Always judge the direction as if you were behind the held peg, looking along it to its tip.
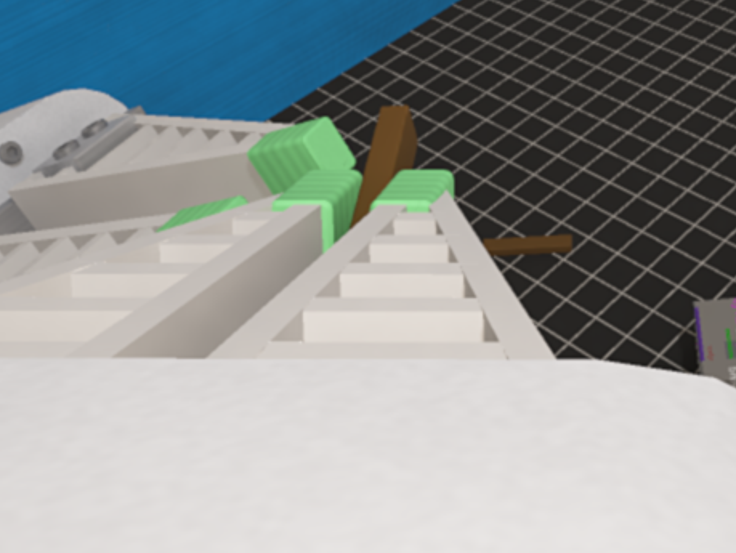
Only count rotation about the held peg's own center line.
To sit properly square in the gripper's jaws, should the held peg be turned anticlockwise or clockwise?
Clockwise
